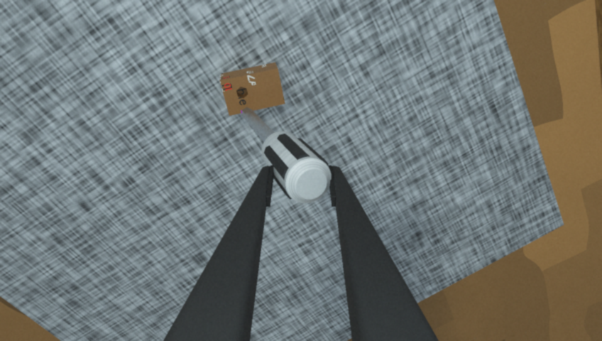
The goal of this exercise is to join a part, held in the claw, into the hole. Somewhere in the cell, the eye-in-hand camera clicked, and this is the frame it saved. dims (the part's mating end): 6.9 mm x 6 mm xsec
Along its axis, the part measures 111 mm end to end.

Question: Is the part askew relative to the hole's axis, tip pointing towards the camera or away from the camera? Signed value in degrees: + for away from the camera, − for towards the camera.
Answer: 4
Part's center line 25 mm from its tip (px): (256,123)
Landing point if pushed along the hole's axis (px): (246,108)
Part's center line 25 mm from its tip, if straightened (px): (247,126)
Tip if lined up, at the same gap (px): (242,95)
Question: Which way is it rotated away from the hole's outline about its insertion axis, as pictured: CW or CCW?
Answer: CW
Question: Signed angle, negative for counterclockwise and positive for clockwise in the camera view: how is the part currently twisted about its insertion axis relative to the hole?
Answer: 10°
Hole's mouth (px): (242,92)
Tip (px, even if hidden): (246,112)
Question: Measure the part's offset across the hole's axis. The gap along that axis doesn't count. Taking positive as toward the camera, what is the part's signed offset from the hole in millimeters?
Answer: -10.3 mm
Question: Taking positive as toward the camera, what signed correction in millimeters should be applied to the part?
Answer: +10.3 mm
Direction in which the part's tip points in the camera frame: [-0.33, -0.36, 0.88]
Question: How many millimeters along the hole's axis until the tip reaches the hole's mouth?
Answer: Can't tell exactly when looking along the axis: probably 2 to 28 mm. A look from the side would help.
